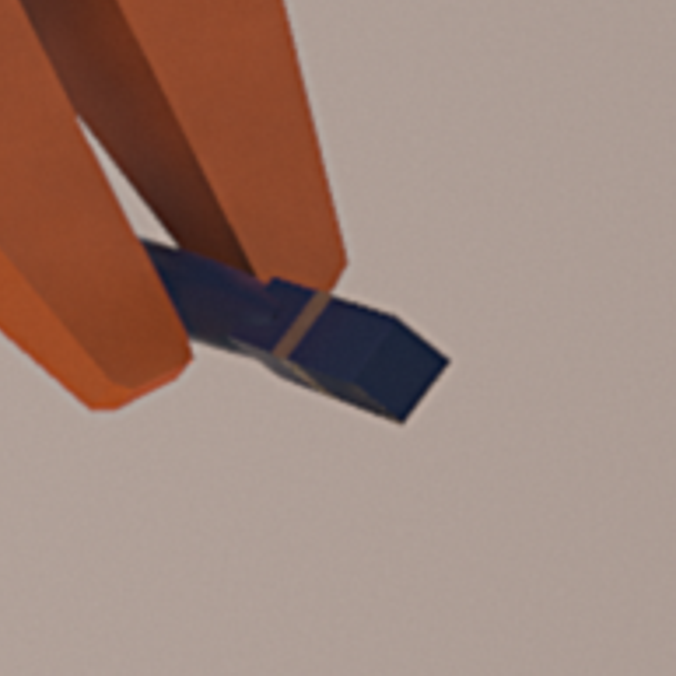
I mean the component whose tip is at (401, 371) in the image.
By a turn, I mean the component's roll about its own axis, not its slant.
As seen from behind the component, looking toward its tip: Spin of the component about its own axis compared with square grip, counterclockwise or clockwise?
Clockwise

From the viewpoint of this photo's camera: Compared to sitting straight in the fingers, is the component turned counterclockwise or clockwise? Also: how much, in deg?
Counterclockwise, 30°

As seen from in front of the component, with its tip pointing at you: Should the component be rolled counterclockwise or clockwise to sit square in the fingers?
Clockwise
